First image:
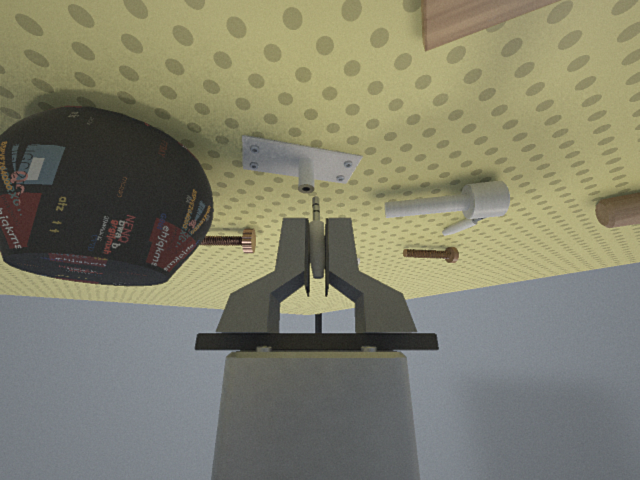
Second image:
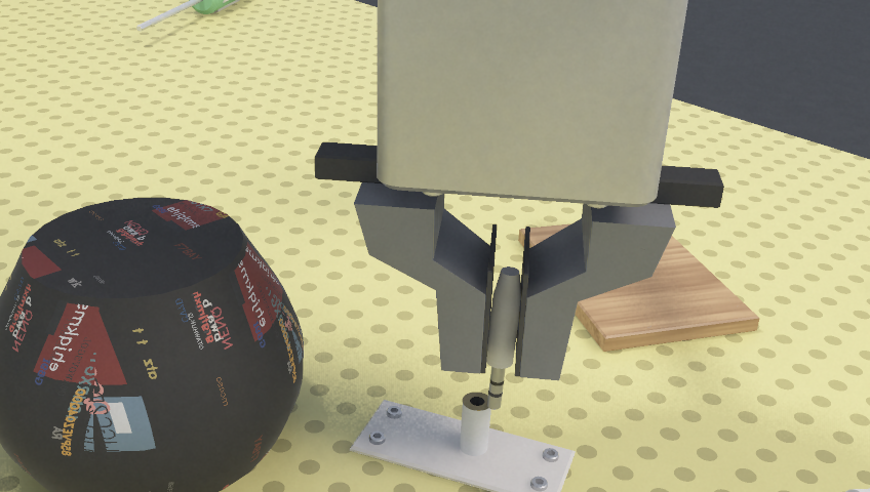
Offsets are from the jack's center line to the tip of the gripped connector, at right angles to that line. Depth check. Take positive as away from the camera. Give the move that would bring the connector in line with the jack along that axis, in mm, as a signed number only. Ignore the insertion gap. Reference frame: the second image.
+4.3
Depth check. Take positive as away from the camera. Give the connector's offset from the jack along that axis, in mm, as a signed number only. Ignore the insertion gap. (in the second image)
-4.3
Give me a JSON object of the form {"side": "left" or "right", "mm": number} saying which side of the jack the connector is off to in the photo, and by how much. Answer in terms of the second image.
{"side": "right", "mm": 4.3}
